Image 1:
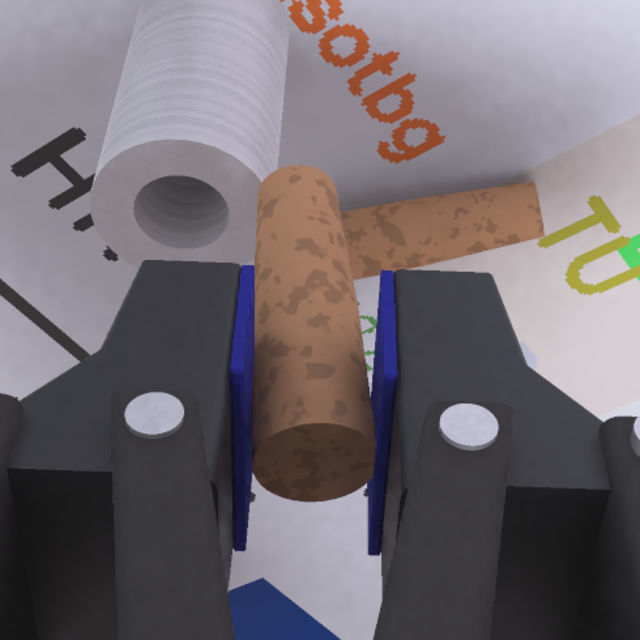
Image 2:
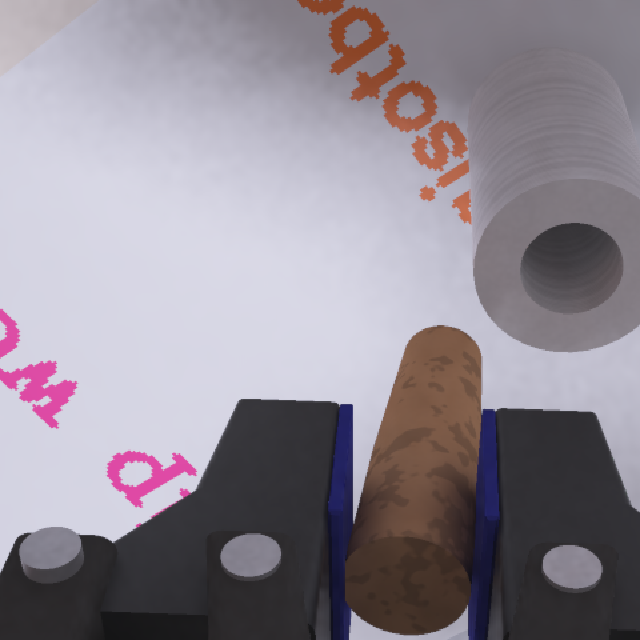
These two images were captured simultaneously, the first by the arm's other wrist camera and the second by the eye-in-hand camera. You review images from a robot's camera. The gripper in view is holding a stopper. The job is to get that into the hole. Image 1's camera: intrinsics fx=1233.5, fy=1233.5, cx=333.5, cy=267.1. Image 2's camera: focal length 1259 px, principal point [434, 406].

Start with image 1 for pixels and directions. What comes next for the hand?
Tilt the stopper's tail end 5.0 deg to the left, pivoting on its tip. Move the stopper 13.3 mm to the left and 10.3 mm further from the camera. Then guide it straight in.
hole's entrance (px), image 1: [181, 213]
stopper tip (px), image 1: [297, 195]
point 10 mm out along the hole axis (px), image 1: [171, 267]
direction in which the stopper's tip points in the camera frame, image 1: [-0.07, -0.68, 0.73]
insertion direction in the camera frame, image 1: [0.02, -0.67, 0.74]
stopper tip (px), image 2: [442, 359]
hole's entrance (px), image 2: [571, 269]
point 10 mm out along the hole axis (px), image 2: [579, 314]
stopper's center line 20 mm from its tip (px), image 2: [425, 463]
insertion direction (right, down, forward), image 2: [0.01, -0.57, 0.82]
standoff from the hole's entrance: 6.4 mm
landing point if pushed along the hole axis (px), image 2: [442, 330]
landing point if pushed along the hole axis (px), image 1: [299, 161]
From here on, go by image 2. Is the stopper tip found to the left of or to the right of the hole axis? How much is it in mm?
left, 15.5 mm
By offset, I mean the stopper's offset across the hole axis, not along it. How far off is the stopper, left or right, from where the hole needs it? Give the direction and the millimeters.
15.5 mm left
